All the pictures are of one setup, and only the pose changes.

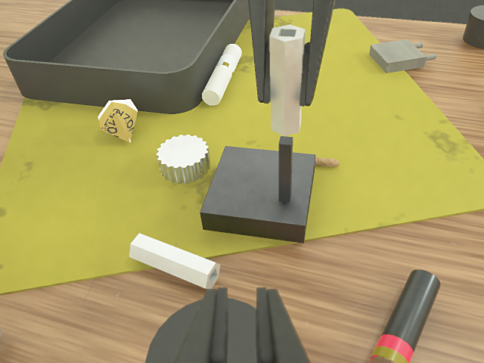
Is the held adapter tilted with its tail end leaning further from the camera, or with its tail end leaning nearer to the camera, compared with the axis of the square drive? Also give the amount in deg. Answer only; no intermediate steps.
0.0 degrees
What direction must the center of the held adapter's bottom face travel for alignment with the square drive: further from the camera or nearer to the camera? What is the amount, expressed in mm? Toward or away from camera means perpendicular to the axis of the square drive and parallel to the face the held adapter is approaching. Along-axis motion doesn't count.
0.0 mm
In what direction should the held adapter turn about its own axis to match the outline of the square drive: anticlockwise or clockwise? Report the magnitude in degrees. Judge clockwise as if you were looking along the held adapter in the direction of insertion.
0.0 degrees

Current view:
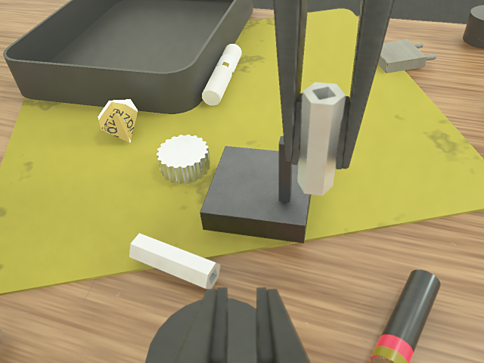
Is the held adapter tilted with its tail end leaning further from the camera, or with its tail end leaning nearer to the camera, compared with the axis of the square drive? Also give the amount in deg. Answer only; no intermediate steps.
1.4 degrees nearer
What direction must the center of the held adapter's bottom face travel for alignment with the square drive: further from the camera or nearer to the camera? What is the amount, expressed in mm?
30.2 mm further
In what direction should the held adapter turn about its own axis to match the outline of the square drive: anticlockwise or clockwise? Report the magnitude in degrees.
29.4 degrees clockwise

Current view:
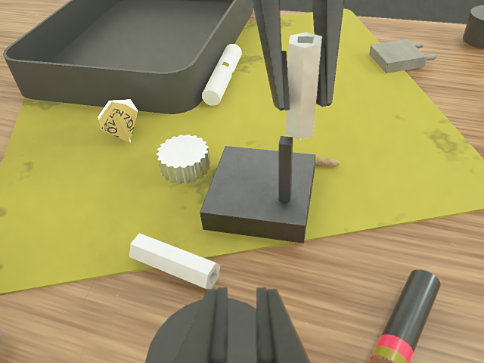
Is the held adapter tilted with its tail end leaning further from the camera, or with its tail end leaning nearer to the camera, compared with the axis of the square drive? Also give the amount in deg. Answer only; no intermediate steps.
2.0 degrees further
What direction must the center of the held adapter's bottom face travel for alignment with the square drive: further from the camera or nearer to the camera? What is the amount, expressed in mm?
5.1 mm nearer
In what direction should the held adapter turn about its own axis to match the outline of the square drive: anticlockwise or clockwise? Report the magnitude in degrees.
2.5 degrees clockwise

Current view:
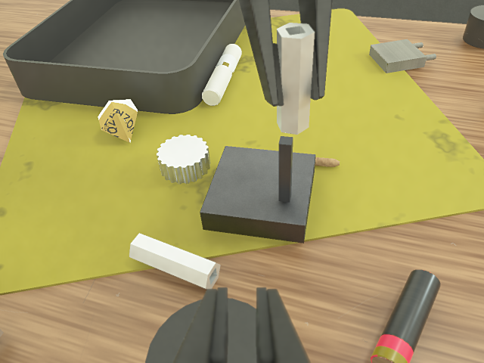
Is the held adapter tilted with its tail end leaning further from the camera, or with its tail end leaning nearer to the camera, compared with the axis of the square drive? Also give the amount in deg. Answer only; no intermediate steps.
0.0 degrees
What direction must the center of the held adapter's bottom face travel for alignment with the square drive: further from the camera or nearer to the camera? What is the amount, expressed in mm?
0.5 mm further
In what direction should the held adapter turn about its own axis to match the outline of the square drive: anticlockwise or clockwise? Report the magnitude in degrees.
24.5 degrees clockwise

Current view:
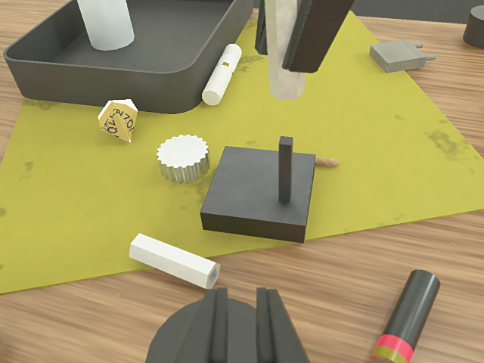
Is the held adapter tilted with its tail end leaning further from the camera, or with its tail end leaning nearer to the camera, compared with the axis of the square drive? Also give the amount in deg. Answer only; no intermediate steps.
1.4 degrees further
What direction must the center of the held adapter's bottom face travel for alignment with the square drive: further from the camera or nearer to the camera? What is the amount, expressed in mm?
1.4 mm further
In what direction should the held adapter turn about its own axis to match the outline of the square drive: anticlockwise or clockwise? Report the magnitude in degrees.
17.6 degrees anticlockwise

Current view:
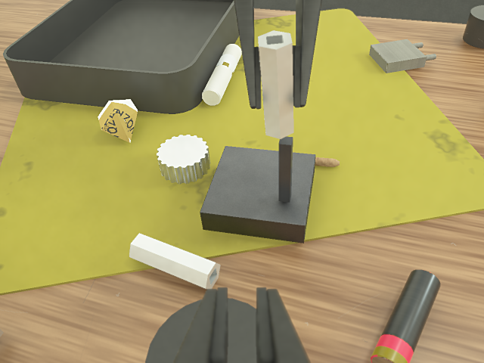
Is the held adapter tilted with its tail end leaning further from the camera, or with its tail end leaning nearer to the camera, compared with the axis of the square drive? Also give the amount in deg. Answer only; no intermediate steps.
2.9 degrees nearer
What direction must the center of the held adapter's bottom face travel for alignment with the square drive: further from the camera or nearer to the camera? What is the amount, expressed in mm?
0.7 mm nearer
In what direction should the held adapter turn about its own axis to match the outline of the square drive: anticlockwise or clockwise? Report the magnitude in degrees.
13.5 degrees clockwise

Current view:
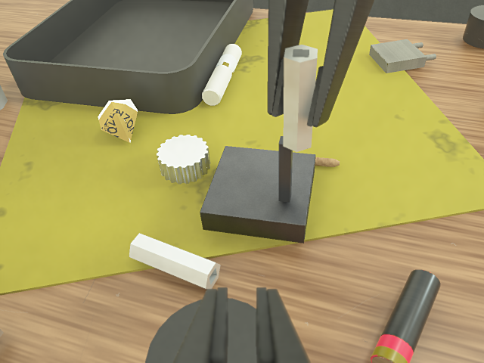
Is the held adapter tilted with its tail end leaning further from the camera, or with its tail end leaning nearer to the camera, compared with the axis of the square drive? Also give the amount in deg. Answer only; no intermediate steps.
0.0 degrees
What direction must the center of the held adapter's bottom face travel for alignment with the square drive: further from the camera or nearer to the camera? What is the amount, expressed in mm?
1.5 mm further
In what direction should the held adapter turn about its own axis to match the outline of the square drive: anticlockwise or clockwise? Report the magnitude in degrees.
4.0 degrees clockwise

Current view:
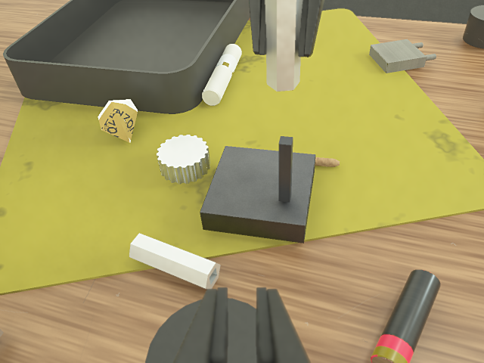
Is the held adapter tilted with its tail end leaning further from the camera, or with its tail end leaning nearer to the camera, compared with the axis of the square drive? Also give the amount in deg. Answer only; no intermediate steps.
0.0 degrees
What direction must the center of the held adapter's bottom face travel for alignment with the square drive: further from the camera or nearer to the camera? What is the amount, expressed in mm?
9.5 mm nearer
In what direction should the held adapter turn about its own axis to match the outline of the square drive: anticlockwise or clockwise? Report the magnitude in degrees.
14.1 degrees anticlockwise
